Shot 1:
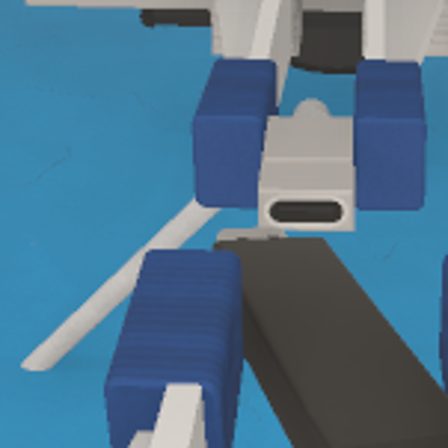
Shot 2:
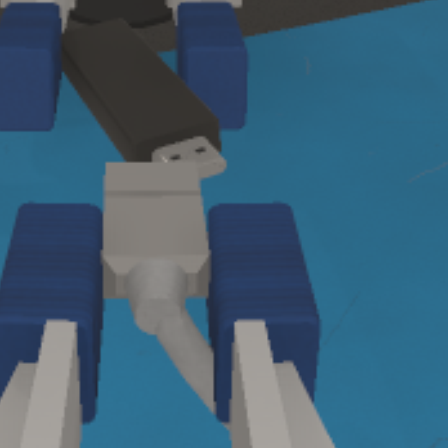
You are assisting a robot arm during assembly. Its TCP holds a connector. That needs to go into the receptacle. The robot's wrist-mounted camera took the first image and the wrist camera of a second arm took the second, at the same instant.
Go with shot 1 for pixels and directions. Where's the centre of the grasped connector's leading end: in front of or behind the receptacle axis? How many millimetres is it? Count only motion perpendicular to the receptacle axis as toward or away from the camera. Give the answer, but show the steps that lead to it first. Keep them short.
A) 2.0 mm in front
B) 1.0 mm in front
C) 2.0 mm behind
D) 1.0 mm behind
Shot 1: tip at [250, 236], receptacle at [306, 211]
Shot 2: tip at [198, 173], receptacle at [150, 179]
Let g be the gap along the axis, d the offset away from shot 1's camera, and s the offset to the right in shot 1
s ≈ -6.3 mm
In shot 1 it looks 3.4 mm out along the axis: 0.47 g + 0.88 d + 0.04 s = 3.4
In shot 2 it looks 0.6 mm out along the axis: 0.48 g - 0.88 d - 0.06 s = 0.6
Solving: g = 4.1 mm, d = 2.0 mm
Answer: C
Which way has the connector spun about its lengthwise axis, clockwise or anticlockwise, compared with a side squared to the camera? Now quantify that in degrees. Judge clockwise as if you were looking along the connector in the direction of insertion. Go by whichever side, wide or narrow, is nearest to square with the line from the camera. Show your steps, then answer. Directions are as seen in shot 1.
Across its tip, its midline runs from [216, 237] to [283, 235]
Square to the camera, that would run from [220, 254] to [279, 218]
So it's rolled about 33° clockwise
Answer: 33 degrees clockwise
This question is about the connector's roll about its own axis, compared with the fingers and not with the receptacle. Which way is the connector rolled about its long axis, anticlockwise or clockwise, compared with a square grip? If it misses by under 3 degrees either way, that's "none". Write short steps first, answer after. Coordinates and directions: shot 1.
Across its tip, its midline runs from [216, 237] to [283, 235]
Square in the fingers, that would run from [216, 240] to [283, 231]
So it's rolled about 6° clockwise
Answer: Clockwise
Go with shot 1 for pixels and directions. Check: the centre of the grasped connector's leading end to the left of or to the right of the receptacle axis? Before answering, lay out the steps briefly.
Tip at [250, 236], receptacle at [306, 211]
Gap along the axis ≈ 4.0 mm
Pushed straight in, it lands at [252, 220]
Its miss has a component of 52.4 px to the left
Scale that way ≈ 8.36 px/mm
Offset = 52.4 / 8.36 = 6.3 mm
Answer: Left
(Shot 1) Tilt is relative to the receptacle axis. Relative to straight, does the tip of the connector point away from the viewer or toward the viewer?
away
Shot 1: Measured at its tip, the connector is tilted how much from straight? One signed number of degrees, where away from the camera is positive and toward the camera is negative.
+5°
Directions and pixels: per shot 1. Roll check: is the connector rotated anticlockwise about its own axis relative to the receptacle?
No
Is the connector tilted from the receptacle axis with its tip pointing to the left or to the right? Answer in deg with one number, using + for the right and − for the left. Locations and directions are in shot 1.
-19
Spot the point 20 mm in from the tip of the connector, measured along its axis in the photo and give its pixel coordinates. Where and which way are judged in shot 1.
[301, 317]
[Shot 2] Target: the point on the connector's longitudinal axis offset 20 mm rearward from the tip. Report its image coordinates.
[146, 109]
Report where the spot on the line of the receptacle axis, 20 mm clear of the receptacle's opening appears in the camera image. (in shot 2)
[147, 115]
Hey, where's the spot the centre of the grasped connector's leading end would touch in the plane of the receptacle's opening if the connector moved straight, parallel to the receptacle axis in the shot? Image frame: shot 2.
[200, 187]
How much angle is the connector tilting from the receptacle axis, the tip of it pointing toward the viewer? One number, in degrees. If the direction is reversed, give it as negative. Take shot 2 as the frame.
-5
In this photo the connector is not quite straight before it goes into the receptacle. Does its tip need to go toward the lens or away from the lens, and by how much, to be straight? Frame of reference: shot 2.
Toward the lens, 5°
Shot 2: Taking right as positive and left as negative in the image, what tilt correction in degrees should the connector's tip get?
-19°
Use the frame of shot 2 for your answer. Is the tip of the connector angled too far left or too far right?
Too far right
